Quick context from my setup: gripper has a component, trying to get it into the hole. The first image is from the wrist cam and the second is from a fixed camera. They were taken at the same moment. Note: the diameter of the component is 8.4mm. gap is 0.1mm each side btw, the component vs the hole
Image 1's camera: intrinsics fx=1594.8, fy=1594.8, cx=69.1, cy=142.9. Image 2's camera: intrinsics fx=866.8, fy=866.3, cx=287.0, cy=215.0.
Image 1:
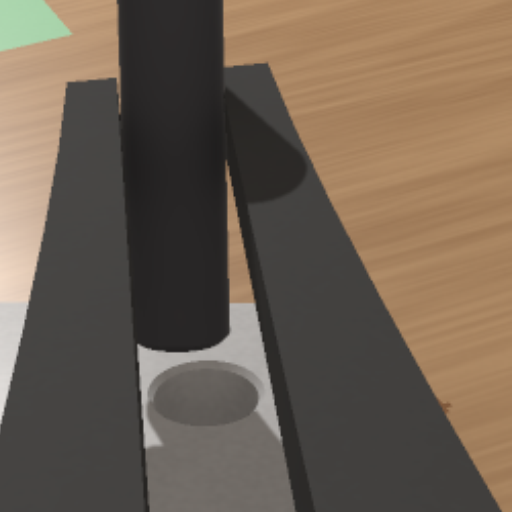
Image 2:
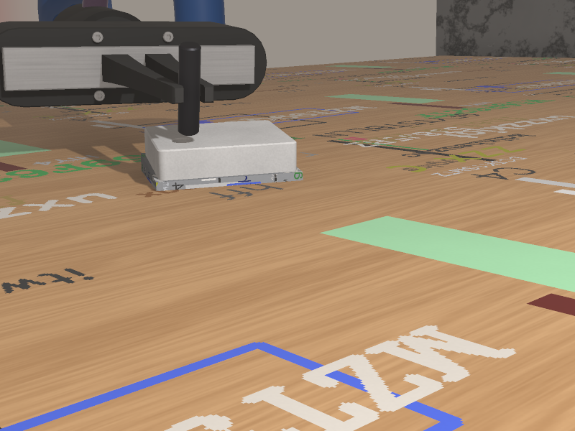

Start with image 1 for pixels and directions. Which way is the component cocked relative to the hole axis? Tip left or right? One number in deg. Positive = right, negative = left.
-1
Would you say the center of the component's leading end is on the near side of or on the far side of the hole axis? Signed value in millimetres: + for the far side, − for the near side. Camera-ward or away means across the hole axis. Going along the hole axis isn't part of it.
2.3
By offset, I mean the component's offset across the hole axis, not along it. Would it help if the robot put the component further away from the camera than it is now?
No
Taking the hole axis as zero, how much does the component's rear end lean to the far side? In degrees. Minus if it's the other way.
15
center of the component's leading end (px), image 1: (179, 338)
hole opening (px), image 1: (206, 392)
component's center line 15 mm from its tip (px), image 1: (174, 161)
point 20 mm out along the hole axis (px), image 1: (197, 174)
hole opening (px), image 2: (182, 140)
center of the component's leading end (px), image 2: (188, 131)
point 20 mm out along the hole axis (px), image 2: (180, 90)
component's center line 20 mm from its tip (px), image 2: (189, 85)
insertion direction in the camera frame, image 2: [0.00, 0.95, 0.31]
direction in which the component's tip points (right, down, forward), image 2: [-0.07, 0.85, 0.53]
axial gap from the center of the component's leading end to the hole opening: 3.8 mm
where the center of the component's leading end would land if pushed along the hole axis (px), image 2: (188, 141)
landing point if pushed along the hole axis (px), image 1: (180, 377)
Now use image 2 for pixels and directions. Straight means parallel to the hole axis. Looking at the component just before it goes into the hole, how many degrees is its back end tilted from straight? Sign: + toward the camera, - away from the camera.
+14°
